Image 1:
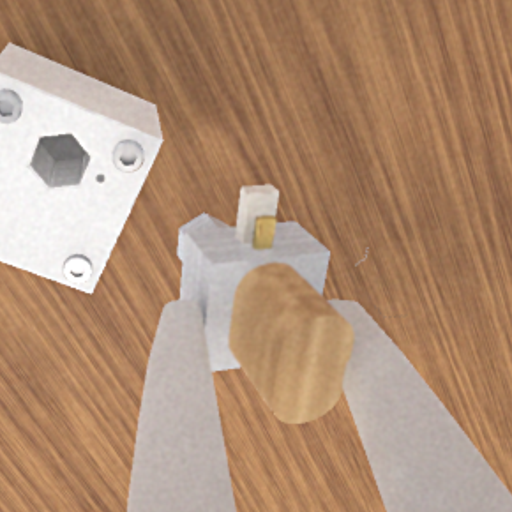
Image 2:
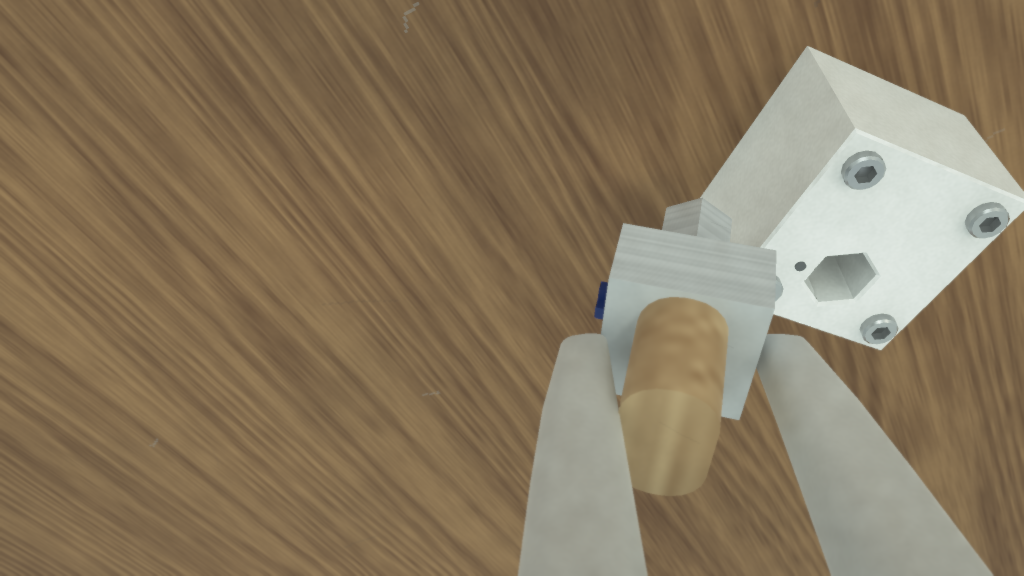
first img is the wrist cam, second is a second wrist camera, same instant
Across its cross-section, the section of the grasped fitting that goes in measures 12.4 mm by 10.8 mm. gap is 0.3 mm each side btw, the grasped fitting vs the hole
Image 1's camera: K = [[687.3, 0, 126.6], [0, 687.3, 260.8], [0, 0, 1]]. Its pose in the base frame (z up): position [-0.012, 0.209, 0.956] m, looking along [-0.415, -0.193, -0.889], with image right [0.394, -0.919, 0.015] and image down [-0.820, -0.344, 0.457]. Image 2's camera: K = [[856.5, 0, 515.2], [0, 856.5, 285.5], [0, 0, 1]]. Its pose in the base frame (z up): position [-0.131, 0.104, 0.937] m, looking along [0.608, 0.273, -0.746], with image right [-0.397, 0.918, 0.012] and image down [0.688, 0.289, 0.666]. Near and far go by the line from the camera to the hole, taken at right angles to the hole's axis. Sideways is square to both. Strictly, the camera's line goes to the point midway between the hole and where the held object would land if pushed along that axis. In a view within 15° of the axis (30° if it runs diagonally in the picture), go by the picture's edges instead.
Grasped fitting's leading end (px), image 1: (201, 238)
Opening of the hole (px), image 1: (60, 162)
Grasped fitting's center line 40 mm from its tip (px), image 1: (288, 343)
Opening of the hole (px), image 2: (840, 280)
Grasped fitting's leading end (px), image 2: (696, 226)
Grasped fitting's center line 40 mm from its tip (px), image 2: (669, 400)
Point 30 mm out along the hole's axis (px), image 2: (897, 406)
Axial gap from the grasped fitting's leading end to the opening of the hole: 4.1 mm
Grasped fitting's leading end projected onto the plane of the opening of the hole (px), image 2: (692, 211)
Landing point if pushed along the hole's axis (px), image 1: (199, 230)
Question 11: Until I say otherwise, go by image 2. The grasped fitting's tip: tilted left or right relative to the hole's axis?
Right
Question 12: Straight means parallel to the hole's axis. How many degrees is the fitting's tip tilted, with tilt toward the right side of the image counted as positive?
13°
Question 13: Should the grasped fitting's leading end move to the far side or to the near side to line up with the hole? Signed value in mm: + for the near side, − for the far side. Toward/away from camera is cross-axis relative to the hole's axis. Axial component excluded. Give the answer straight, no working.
-27.2
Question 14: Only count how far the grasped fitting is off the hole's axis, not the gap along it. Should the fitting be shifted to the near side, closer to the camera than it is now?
No
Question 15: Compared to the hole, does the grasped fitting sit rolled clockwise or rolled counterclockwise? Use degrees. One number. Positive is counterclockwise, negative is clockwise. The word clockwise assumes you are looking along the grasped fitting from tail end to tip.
21
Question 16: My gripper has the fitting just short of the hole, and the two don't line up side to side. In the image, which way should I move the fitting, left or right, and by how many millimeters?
Right, 19.7 mm
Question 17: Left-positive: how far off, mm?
19.7 mm
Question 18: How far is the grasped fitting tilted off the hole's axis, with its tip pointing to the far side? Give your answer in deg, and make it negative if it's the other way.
8
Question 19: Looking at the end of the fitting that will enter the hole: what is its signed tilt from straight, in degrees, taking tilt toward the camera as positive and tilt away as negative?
-8°
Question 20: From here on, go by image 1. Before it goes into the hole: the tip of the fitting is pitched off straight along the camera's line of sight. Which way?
Toward the lens
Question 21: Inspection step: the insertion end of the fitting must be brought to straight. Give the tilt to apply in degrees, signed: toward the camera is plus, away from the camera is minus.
-2°
